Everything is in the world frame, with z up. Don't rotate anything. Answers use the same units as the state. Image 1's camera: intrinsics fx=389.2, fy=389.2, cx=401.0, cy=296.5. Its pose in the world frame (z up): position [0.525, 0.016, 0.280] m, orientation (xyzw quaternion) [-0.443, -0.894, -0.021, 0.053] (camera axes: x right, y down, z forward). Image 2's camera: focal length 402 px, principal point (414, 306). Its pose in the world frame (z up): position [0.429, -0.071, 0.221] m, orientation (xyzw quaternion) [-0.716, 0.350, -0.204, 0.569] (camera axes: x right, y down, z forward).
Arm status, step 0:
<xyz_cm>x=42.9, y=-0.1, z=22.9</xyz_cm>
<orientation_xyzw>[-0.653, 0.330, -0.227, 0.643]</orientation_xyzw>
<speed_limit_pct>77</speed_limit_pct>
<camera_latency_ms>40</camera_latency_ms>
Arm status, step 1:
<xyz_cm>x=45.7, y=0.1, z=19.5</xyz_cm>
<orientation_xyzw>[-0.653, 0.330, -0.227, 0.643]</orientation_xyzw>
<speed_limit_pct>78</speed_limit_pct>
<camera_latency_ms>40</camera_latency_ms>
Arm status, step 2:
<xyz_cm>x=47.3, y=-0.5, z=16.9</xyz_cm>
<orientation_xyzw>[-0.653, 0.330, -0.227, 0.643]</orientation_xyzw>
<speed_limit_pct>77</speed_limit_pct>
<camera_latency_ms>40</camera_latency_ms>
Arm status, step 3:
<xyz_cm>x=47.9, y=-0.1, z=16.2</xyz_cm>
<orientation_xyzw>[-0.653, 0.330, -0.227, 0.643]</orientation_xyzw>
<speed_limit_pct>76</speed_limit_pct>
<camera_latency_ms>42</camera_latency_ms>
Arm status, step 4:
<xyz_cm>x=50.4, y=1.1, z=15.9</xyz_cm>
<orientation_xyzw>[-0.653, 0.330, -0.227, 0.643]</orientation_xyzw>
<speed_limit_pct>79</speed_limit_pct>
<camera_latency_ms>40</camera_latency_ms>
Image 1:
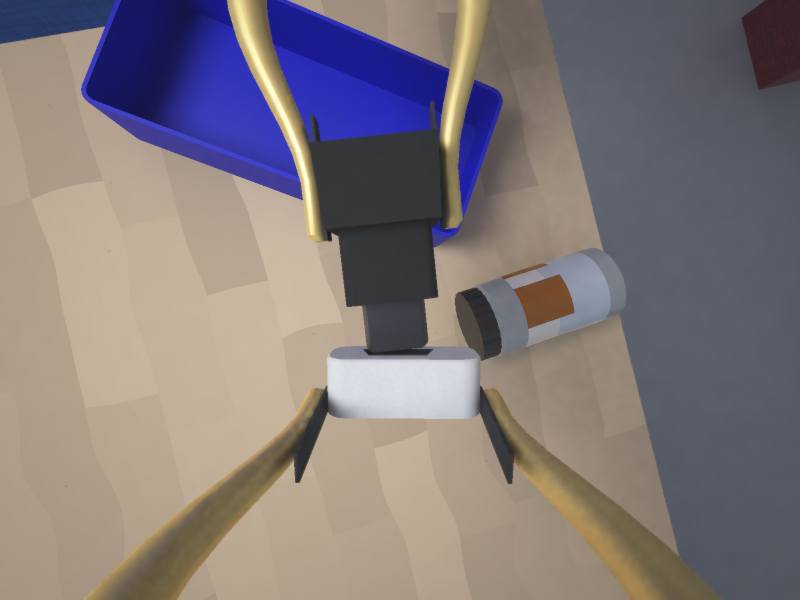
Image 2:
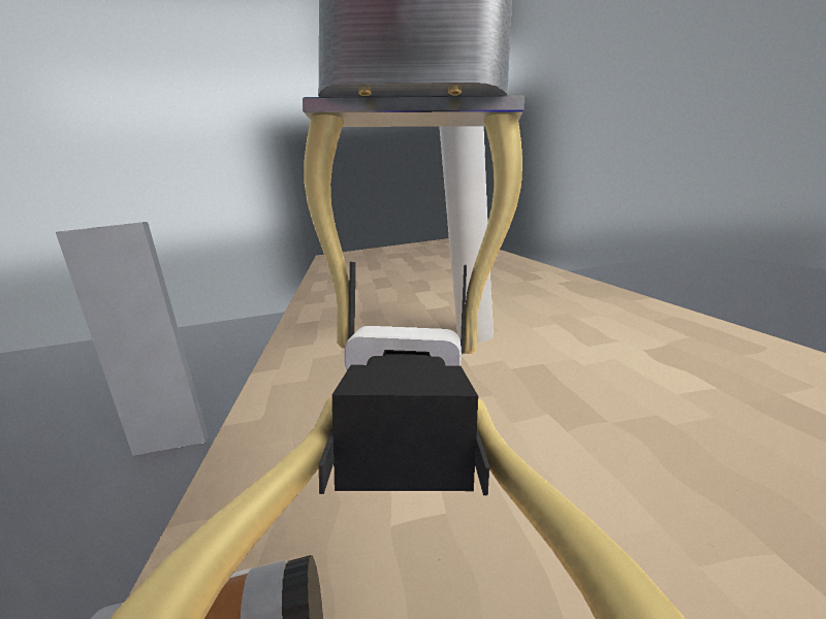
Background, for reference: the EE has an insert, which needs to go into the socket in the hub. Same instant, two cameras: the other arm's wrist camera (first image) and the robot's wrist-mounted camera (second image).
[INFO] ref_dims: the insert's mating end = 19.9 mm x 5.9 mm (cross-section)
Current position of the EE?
x=50.4, y=1.1, z=15.9

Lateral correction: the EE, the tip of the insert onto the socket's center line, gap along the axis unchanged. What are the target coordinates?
x=50.4, y=1.1, z=15.9
